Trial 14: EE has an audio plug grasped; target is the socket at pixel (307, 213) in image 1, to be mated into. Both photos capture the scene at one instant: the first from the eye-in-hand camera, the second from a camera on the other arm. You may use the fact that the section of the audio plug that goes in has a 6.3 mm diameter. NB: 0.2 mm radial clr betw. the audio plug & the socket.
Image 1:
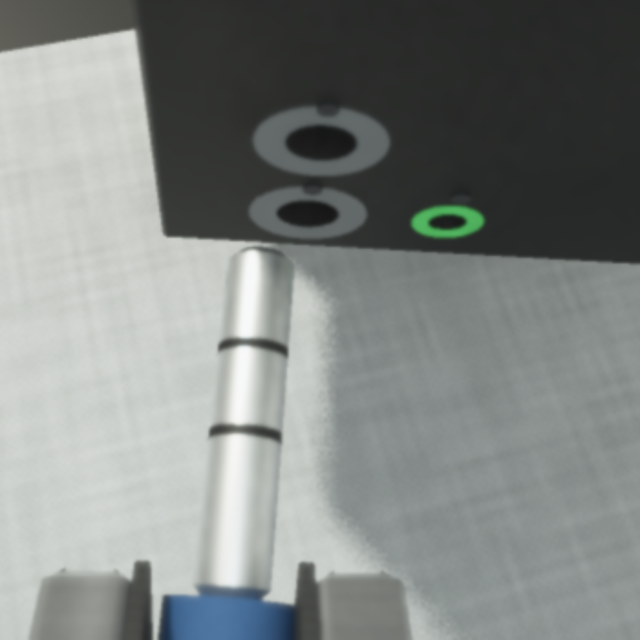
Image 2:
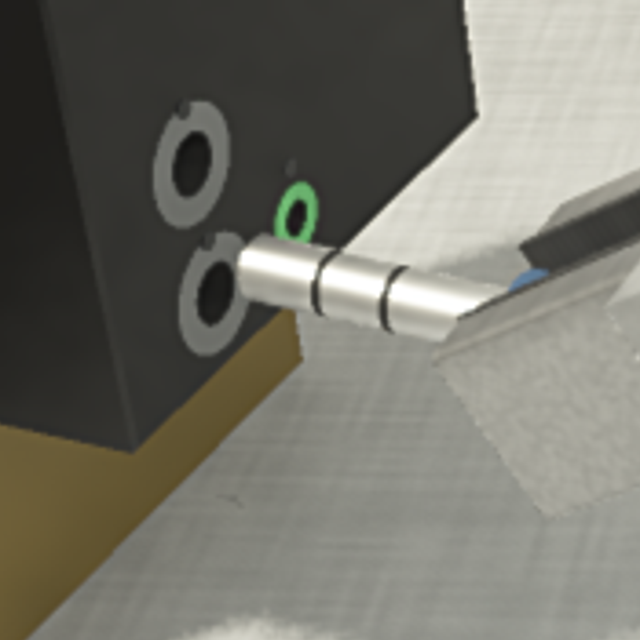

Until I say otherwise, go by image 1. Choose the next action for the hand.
Tilt the audio plug's back end 2.1° right, pivoting on its tip. Shift the audio plug 4.4 mm right and 8.1 mm away from the camera. Then guide it straight in.

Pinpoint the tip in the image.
(261, 255)

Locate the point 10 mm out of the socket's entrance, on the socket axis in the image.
(305, 302)

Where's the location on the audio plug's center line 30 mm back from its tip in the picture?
(230, 601)

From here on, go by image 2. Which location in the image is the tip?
(250, 265)

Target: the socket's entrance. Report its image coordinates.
(215, 293)

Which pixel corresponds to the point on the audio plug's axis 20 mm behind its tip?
(429, 305)

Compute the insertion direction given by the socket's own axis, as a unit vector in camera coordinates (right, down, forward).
[-0.93, -0.13, 0.35]

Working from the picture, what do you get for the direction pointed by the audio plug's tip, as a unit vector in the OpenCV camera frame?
[-0.91, -0.16, 0.37]

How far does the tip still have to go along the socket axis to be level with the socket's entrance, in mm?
8.5 mm

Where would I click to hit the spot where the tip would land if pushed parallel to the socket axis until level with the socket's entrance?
(175, 250)

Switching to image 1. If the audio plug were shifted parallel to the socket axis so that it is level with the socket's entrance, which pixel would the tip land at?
(265, 176)
